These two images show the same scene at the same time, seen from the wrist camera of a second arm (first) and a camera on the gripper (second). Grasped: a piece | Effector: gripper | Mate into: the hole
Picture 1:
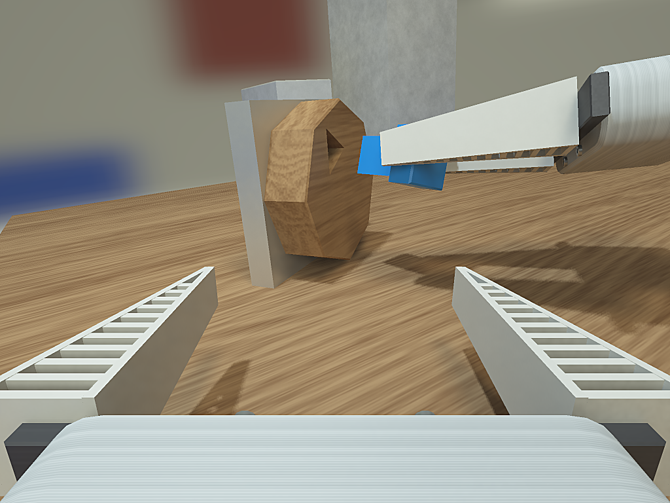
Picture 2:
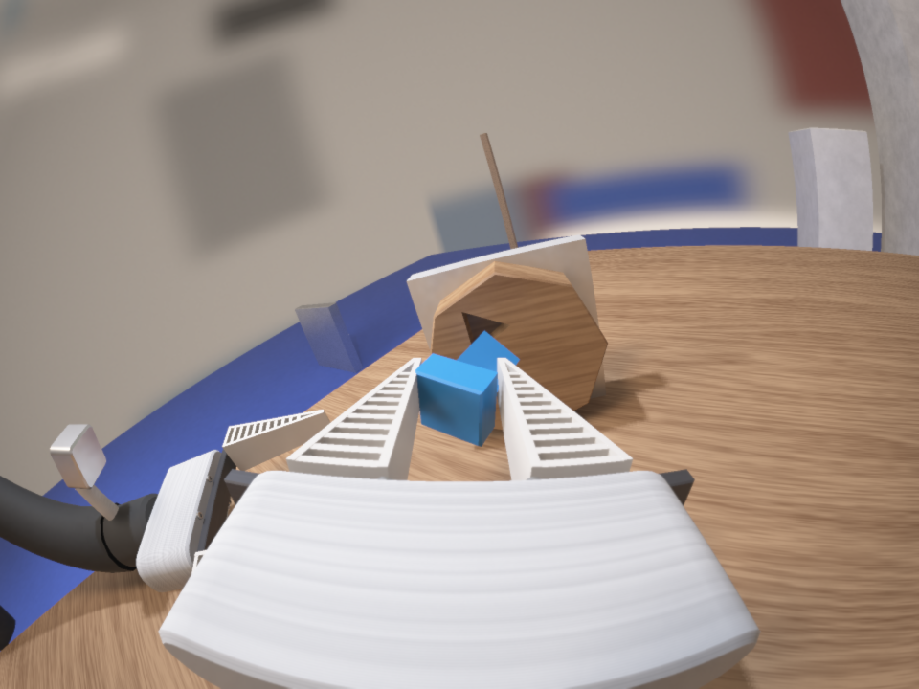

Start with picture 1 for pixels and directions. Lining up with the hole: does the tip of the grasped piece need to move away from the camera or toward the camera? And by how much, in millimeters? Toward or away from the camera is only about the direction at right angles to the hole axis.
7.6 mm toward
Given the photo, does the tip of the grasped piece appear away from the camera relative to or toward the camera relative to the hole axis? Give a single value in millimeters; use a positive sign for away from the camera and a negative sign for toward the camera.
7.6
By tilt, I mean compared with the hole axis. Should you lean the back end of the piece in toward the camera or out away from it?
away
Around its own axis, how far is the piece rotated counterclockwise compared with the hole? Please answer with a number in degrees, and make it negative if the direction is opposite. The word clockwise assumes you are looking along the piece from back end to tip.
-16.8
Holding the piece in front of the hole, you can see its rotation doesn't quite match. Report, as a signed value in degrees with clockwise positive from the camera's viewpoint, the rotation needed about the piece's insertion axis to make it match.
-16.8 degrees
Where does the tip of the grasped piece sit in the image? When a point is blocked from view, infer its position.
(366, 156)
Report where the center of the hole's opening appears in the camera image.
(333, 150)
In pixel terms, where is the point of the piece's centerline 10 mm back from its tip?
(377, 157)
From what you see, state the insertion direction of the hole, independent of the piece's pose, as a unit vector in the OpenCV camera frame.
[-0.90, -0.08, 0.43]
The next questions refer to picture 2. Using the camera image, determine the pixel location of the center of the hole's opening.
(482, 331)
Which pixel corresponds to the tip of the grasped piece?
(496, 351)
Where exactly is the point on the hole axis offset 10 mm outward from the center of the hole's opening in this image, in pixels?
(481, 339)
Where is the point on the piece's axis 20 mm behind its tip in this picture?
(479, 372)
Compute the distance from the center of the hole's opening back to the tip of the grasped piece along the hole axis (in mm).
18.6
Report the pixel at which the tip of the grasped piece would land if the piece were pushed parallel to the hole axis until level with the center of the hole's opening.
(496, 336)
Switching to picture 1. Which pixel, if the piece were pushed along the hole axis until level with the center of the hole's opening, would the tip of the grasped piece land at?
(339, 157)
